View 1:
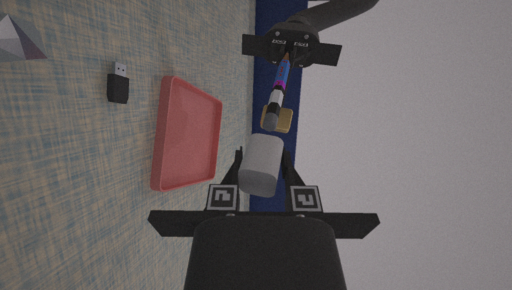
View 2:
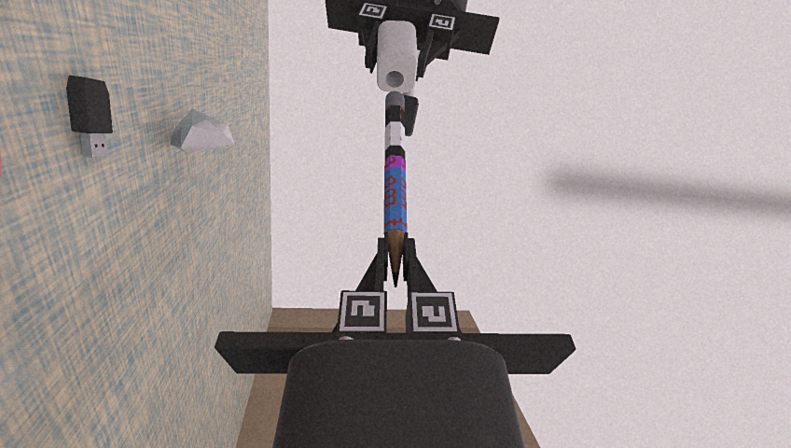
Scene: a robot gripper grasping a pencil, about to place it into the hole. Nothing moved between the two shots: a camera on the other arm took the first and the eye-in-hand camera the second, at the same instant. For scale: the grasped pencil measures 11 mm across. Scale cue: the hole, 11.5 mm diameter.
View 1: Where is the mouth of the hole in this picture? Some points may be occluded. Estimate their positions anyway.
(264, 143)
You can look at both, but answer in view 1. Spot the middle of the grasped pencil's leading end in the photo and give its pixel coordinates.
(269, 127)
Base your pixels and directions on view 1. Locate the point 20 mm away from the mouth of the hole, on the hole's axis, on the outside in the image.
(269, 124)
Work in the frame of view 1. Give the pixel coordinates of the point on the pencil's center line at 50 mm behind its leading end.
(278, 87)
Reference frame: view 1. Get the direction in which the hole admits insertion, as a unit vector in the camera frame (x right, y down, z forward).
[-0.21, 0.73, -0.65]
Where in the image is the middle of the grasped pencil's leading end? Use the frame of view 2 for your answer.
(394, 97)
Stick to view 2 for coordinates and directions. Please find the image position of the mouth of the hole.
(394, 79)
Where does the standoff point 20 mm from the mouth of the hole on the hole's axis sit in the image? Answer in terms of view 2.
(394, 101)
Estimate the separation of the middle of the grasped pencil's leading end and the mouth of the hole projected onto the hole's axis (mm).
17 mm
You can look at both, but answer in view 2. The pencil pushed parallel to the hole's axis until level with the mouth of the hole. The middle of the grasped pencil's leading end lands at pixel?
(394, 78)
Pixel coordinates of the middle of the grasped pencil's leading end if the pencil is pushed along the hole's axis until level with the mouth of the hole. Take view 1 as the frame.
(264, 143)
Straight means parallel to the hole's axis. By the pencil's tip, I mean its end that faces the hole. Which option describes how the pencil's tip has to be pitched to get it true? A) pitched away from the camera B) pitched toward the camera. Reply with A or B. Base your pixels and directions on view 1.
B
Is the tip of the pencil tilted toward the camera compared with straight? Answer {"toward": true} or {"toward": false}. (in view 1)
{"toward": false}
